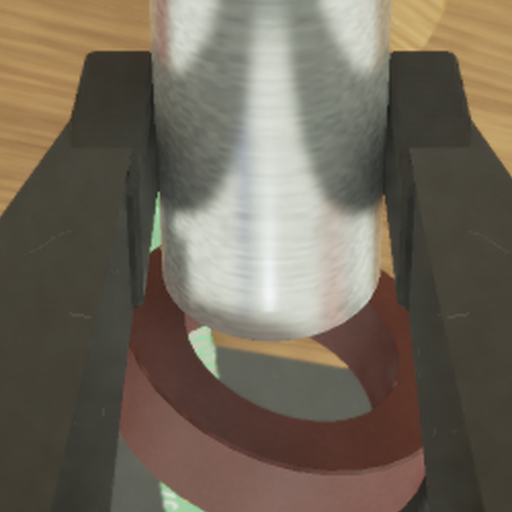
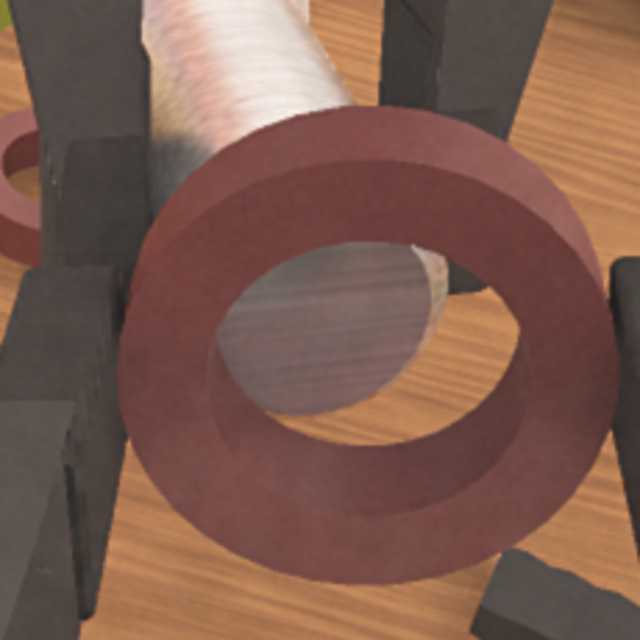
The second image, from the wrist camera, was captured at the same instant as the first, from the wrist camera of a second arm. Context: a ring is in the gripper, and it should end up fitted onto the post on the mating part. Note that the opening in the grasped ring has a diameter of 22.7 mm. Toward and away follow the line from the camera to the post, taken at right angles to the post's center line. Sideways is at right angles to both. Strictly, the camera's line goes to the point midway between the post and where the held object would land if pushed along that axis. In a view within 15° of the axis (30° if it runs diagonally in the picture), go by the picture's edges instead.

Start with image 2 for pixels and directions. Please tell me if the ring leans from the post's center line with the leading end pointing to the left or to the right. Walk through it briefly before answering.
Leading end at (367, 317)
10 mm back along its center line: (368, 393)
If it were straight, that would be at (407, 396)
The difference has a component of 33.9 px to the left
At about 14.44 px/mm, that's 33.9 / 14.44 = 2.3 mm
Its rear end leans asin(2.3 / 10) = 13° that way, so its leading end points to the right
Final answer: Right
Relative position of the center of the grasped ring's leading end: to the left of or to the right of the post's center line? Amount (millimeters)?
3.3 mm right
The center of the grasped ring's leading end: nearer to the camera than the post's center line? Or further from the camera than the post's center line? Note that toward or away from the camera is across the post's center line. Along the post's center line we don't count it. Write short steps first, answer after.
Image 2: leading end at (367, 317), post at (319, 318)
Image 1: leading end at (293, 334), post at (271, 278)
Let g be the gap along the axis, d the offset away from image 2's camera, and s the offset to the right in image 2
s ≈ 3.3 mm
In image 2 it looks 1.5 mm out along the axis: 0.6 g + 0.8 d - 0.01 s = 1.5
In image 1 it looks 5.6 mm out along the axis: 0.75 g - 0.6 d + 0.28 s = 5.6
Solving: g = 4.9 mm, d = -1.7 mm
Final answer: Nearer
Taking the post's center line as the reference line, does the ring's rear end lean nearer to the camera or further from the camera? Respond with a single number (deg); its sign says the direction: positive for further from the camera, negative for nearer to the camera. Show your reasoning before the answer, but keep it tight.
Leading end at (367, 317)
10 mm back along its center line: (368, 393)
If it were straight, that would be at (407, 396)
The difference has a component of 16.2 px nearer to the camera
At about 11.21 px/mm, that's 16.2 / 11.21 = 1.4 mm
Its rear end leans asin(1.4 / 10) = 8° that way, so its leading end points further from the camera
Final answer: -8
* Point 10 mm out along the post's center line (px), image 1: (271, 351)
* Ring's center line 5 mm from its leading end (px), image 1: (279, 370)
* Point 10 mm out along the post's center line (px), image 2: (355, 394)
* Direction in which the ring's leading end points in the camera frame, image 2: [-0.02, -0.40, 0.92]
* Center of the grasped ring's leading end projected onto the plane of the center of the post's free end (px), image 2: (349, 282)
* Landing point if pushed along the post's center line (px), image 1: (293, 298)
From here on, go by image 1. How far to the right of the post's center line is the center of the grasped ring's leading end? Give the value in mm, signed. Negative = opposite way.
2.3
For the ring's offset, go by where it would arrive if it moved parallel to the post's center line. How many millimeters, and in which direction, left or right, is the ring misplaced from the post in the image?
2.3 mm, right
